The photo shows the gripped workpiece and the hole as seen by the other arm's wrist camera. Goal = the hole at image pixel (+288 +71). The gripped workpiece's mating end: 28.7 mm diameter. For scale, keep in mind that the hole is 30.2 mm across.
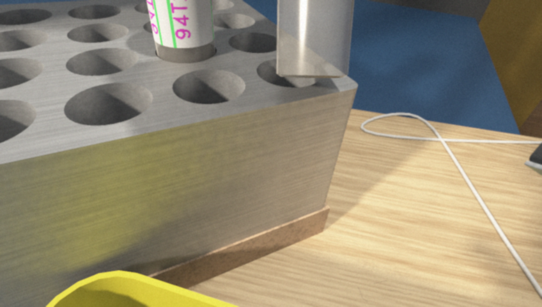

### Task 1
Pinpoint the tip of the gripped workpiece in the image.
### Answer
(311, 76)
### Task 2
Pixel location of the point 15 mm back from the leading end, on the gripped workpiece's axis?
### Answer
(313, 37)
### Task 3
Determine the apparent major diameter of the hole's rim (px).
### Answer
64
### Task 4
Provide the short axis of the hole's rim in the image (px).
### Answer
29
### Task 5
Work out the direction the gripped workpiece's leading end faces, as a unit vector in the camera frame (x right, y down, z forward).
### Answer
[-0.01, 0.96, 0.29]
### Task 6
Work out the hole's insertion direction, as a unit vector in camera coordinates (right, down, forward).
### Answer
[-0.06, 0.75, 0.66]
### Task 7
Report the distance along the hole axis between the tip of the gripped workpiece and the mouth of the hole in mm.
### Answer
7 mm
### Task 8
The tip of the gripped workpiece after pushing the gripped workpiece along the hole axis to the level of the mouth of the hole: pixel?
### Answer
(308, 92)
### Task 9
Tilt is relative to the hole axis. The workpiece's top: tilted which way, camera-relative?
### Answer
Away from the camera.
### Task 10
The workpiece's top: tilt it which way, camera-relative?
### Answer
Toward the camera.
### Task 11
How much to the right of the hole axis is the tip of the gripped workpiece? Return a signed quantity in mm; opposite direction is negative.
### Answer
10
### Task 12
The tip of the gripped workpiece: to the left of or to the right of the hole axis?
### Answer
right
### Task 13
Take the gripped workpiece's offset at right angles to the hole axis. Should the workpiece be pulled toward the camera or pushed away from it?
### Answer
pushed
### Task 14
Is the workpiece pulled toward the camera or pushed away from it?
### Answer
pulled
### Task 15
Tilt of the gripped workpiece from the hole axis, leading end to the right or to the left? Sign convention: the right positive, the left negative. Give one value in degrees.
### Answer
6
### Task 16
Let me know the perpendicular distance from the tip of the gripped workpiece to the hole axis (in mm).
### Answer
20
